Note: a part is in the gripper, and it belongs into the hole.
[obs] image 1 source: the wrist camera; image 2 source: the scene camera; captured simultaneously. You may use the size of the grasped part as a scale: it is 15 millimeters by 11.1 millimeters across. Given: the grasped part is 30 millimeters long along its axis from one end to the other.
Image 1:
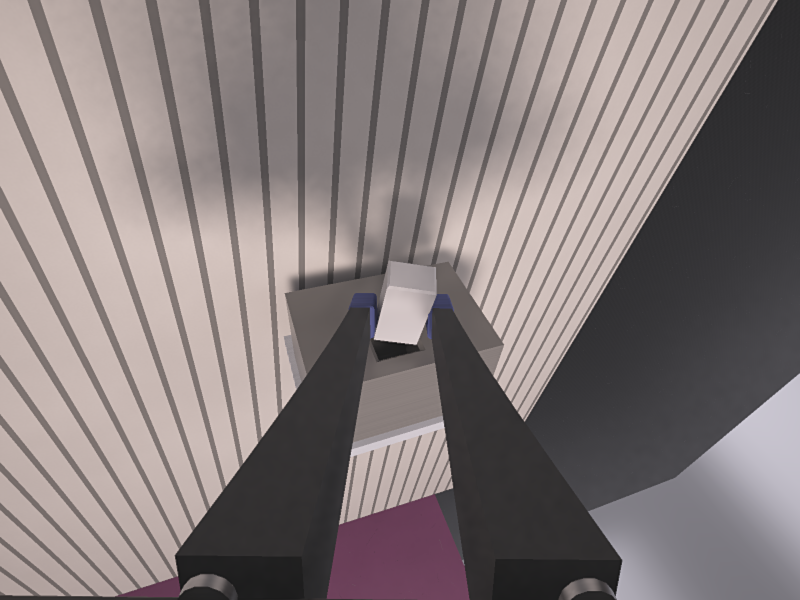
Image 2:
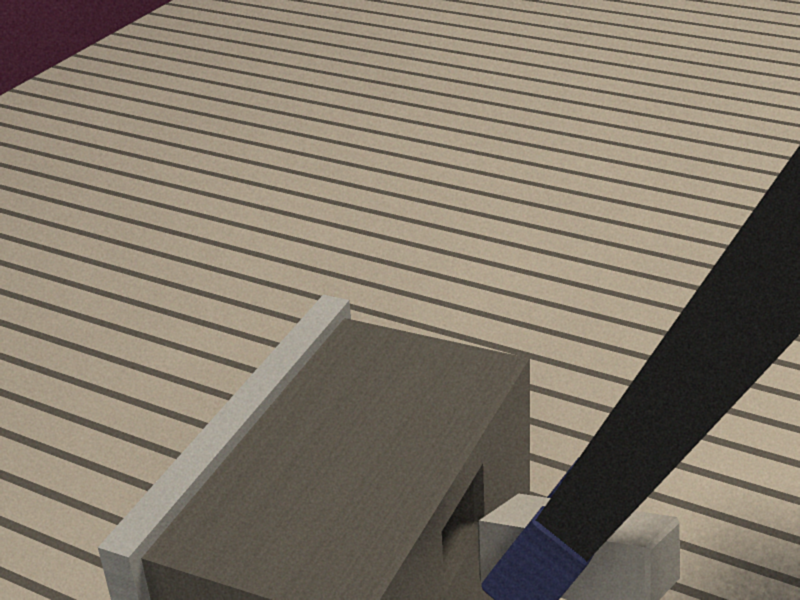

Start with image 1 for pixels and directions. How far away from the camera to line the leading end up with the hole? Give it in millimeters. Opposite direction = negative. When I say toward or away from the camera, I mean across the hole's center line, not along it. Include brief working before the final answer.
Image 1: leading end at [395, 329], hole at [394, 340]
Image 2: leading end at [496, 536], hole at [464, 527]
Let g be the gap along the axis, d the offset away from image 1's camera, and s the offset to the right in image 1
s ≈ 0.0 mm
In image 1 it looks 4.0 mm out along the axis: 0.65 g + 0.76 d = 4.0
In image 2 it looks 5.8 mm out along the axis: 0.96 g + 0.11 d - 0.27 s = 5.8
Solving: g = 6.0 mm, d = 0.1 mm
Answer: -0.1

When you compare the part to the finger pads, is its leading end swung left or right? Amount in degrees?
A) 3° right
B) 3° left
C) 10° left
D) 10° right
C

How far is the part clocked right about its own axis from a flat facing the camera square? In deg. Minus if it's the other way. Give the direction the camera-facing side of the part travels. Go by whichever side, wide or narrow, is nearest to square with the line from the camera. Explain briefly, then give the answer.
Across its leading end, its midline runs from [376, 327] to [414, 332]
Square to the camera, that would run from [377, 323] to [413, 335]
So it's rolled about 13° right
Answer: +13

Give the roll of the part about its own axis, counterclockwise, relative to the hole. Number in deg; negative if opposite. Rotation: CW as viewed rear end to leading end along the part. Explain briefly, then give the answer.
Across its leading end, its midline runs from [376, 327] to [414, 332]
Matched to the hole, that would run from [377, 333] to [413, 326]
So it's rolled about 21° clockwise
Answer: -21

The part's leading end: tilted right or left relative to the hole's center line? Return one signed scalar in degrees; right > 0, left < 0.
-7

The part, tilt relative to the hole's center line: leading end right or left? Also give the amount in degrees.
Left, 7°

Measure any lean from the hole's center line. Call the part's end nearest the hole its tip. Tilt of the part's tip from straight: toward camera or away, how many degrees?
Away, 9°

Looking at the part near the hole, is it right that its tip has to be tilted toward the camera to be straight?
Yes
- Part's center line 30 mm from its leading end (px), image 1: [412, 277]
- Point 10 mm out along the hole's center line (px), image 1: [396, 322]
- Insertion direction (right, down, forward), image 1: [-0.07, 0.71, 0.70]
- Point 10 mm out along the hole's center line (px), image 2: [517, 542]
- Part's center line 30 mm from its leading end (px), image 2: [662, 564]
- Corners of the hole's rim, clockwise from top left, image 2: [480, 473], [481, 523], [447, 582], [445, 532]
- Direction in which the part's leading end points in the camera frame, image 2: [-0.86, -0.06, 0.51]
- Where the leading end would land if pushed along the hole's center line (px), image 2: [464, 527]
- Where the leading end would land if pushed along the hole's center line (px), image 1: [394, 340]
